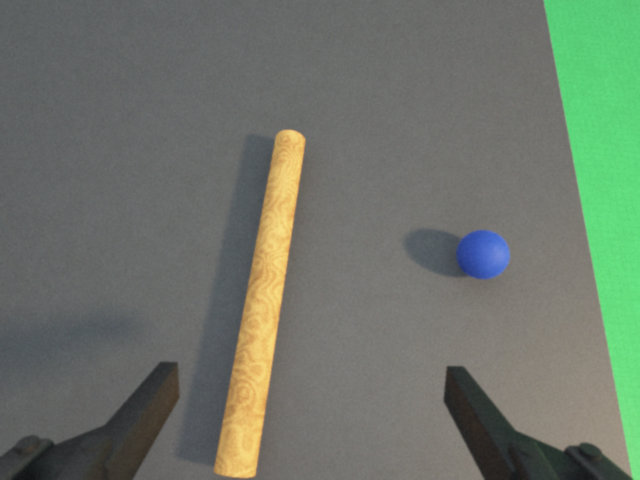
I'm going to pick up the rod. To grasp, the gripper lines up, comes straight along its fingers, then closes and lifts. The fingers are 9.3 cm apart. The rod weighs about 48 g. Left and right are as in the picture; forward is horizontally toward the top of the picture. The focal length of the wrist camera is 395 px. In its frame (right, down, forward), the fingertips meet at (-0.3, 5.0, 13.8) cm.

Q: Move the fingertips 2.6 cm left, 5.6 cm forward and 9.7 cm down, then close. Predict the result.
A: It's held firmly, and lifts cleanly.
